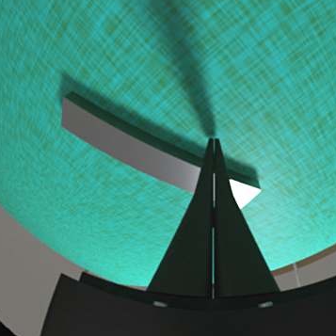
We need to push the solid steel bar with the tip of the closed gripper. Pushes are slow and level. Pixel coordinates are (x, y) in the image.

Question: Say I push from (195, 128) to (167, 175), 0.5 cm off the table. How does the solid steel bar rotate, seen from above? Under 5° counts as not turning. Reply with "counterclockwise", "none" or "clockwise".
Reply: clockwise
